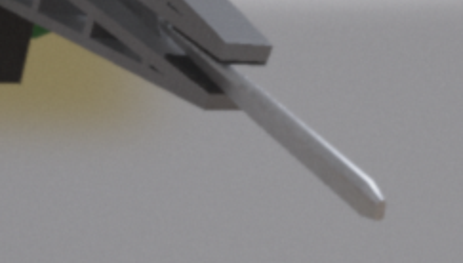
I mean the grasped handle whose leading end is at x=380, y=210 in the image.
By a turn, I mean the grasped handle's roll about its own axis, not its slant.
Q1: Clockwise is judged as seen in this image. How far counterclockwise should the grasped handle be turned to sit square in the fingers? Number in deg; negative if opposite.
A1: -27
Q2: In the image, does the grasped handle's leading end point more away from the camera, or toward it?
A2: Toward
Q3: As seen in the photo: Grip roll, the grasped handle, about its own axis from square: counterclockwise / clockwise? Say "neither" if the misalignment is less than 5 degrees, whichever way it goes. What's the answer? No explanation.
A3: Counterclockwise
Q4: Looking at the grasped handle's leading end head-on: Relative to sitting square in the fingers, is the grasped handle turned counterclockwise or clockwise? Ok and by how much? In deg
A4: 27 degrees counterclockwise
